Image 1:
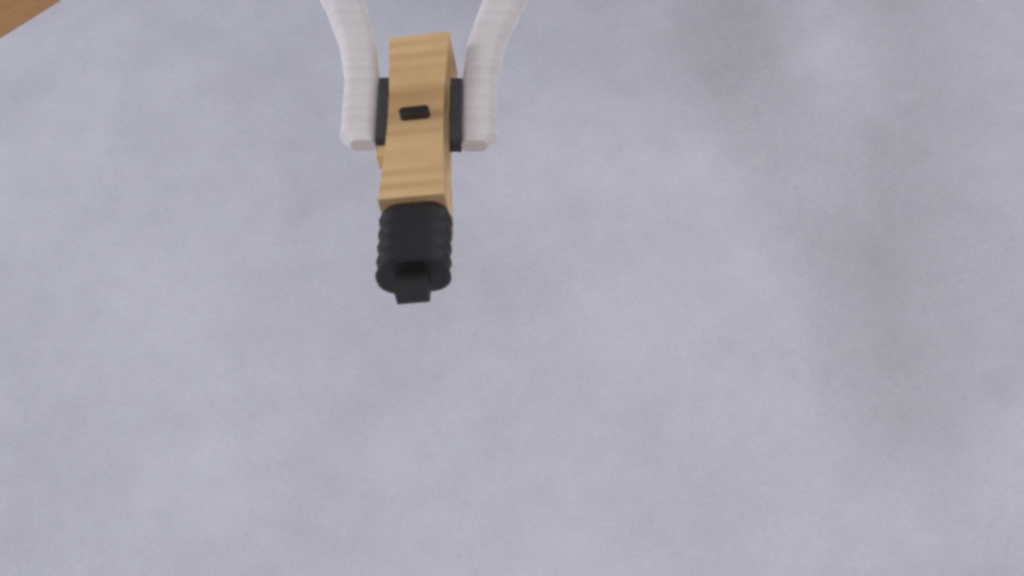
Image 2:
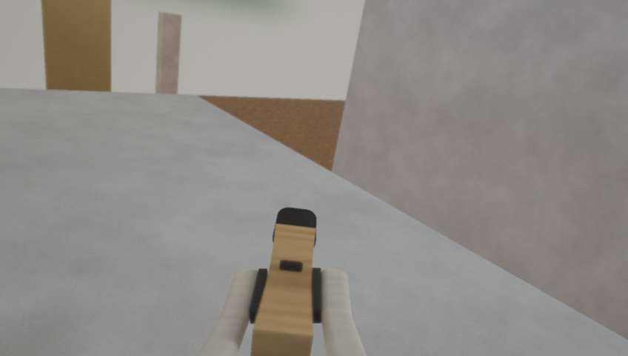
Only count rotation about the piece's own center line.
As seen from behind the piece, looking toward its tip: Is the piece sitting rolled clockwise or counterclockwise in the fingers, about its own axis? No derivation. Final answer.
Clockwise
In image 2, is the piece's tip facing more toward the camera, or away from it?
Away
